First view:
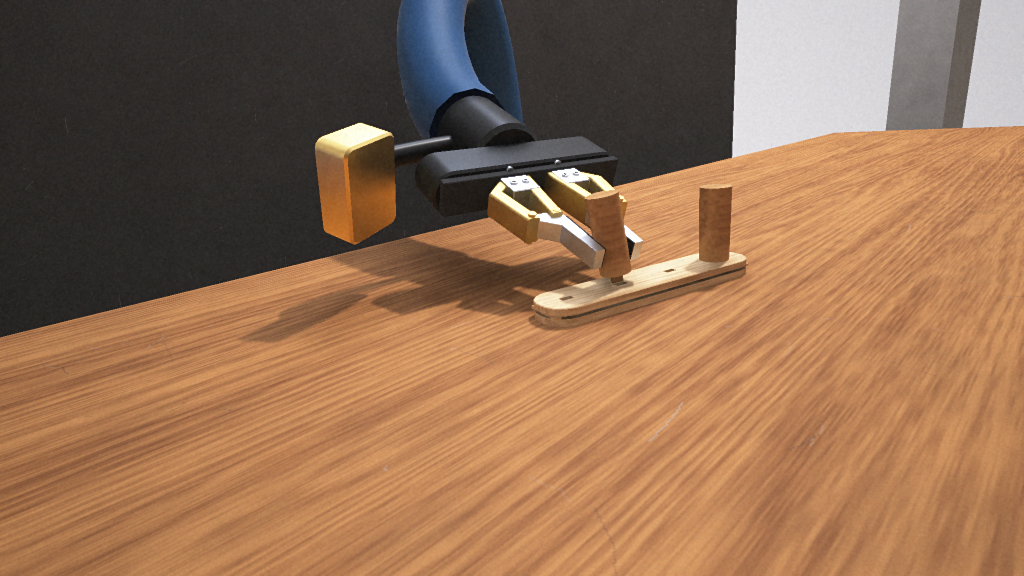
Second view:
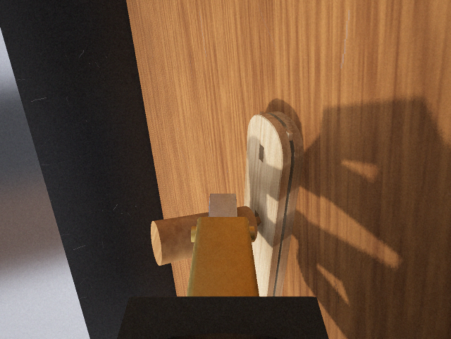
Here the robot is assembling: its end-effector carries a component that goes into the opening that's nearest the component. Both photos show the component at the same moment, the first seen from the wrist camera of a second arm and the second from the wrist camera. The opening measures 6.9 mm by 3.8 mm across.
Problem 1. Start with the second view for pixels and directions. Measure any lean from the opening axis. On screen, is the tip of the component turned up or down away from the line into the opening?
down
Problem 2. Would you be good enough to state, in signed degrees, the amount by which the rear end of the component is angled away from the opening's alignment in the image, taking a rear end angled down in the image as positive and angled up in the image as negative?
-3°
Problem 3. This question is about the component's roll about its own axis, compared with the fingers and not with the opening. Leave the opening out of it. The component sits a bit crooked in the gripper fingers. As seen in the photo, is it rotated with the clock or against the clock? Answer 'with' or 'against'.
with
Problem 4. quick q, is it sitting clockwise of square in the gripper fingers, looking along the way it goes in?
yes
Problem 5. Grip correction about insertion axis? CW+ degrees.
-26°
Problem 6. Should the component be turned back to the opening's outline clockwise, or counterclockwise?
counterclockwise
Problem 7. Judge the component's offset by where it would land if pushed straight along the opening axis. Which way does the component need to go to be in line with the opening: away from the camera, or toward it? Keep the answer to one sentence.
It needs to go away from the camera.
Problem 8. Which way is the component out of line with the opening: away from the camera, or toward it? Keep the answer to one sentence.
It is out of line toward the camera.
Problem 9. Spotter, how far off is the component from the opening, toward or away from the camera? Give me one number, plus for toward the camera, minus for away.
+1.9 mm
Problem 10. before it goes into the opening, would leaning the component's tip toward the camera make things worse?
no
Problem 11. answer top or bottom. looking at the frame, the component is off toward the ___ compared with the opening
bottom
